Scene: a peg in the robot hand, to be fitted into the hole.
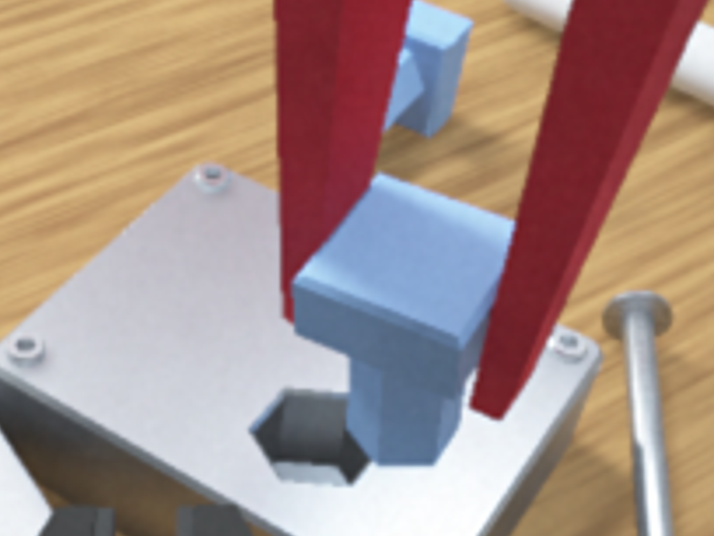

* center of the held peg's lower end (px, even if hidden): (403, 429)
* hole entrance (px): (317, 435)
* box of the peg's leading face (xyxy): [353, 393, 453, 466]
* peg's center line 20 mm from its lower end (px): (410, 339)
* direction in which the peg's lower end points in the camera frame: [0.08, 0.64, 0.76]
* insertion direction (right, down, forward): [-0.03, 0.67, 0.74]
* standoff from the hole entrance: 1.0 mm
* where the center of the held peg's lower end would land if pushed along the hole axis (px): (402, 433)
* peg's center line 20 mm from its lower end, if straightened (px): (426, 334)
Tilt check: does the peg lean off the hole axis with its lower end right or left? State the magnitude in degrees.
6° right
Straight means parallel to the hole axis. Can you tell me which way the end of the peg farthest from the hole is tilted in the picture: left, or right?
Left
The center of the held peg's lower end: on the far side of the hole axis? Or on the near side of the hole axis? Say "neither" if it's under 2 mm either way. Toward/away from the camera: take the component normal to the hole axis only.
far side
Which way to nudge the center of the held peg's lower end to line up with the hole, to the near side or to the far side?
near side
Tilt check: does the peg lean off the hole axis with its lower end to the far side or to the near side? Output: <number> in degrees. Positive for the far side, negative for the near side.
4
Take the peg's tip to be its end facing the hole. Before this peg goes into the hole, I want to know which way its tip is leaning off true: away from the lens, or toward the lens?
Away from the lens
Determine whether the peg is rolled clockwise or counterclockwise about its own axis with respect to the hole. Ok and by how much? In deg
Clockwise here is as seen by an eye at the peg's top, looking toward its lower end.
2° counterclockwise
